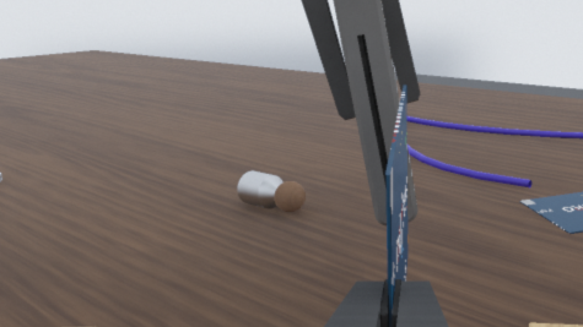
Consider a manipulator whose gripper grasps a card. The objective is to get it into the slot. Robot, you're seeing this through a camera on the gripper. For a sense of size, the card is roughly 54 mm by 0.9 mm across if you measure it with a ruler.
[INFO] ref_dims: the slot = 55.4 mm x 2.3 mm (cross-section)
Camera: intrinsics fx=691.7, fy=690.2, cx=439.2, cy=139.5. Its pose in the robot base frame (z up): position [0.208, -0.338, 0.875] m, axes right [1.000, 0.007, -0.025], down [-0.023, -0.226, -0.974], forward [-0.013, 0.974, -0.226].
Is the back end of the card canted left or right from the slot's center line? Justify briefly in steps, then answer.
Leading end at (405, 172)
50 mm back along its center line: (398, 236)
If it were straight, that would be at (414, 235)
The difference has a component of 15.3 px left
At about 4.24 px/mm, that's 15.3 / 4.24 = 3.6 mm
Its back end leans asin(3.6 / 50) = 4° that way, so its leading end points right
So: left
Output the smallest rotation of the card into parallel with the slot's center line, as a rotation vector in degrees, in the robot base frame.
[0, 0, 4]
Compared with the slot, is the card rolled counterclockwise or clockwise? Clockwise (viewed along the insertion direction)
clockwise
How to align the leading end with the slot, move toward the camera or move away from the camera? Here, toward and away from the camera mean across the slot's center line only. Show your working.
Leading end at (405, 172), slot at (377, 122)
Gap along the axis ≈ 9.6 mm
Pushed straight in, it lands at (404, 163)
Its miss has a component of 42.4 px away from the camera
Scale that way ≈ 3.05 px/mm
Offset = 42.4 / 3.05 = 13.9 mm
So: toward
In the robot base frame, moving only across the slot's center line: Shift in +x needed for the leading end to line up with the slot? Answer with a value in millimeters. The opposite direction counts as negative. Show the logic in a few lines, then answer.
Move right ≈ -7.8 mm, along [1.00, 0.09, 0.03]
Move away from the camera ≈ -13.9 mm, along [0.02, 0.03, -1.00]
x: -7.8 × 1.0 + -13.9 × 0.02 = -8.1 mm
So: -8.1
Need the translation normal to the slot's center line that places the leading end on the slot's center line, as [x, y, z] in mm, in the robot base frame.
[-8.1, -1.2, 13.7]
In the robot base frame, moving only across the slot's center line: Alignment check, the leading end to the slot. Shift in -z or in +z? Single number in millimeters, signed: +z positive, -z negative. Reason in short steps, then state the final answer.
Move right ≈ -7.8 mm, along [1.00, 0.09, 0.03]
Move away from the camera ≈ -13.9 mm, along [0.02, 0.03, -1.00]
z: -7.8 × 0.03 + -13.9 × -1.0 = 13.7 mm
So: 13.7
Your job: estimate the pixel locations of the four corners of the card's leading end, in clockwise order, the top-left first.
(403, 89), (406, 89), (408, 249), (405, 249)
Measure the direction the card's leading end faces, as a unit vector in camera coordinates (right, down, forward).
[-0.01, -0.26, 0.97]
